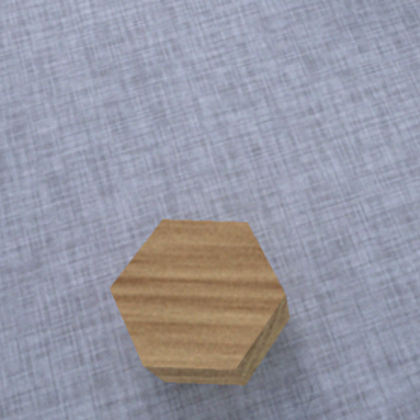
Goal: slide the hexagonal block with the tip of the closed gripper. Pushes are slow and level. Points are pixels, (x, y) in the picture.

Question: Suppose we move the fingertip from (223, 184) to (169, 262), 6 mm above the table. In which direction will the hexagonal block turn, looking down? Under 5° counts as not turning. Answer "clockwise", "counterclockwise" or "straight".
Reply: counterclockwise
